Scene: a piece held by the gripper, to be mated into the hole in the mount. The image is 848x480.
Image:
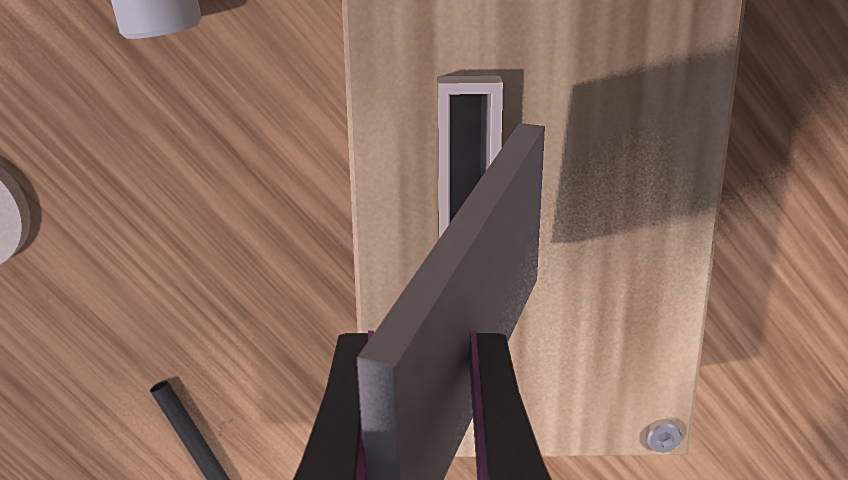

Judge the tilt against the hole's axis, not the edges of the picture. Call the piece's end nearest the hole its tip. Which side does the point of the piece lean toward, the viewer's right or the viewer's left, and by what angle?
The viewer's right, 21°
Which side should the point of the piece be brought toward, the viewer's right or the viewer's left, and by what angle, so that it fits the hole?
The viewer's left, 21°
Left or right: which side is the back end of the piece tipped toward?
Left
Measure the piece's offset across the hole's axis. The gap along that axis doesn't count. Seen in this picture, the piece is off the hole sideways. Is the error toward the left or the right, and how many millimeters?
Toward the right, 8.2 mm
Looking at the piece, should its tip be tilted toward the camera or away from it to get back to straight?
away
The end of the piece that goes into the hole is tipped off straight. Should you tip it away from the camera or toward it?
away
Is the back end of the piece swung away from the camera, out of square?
Yes
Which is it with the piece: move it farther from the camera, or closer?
Move it closer to the camera, 3.1 mm.
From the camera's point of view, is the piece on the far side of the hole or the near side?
The far side
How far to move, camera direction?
3.1 mm toward the camera.
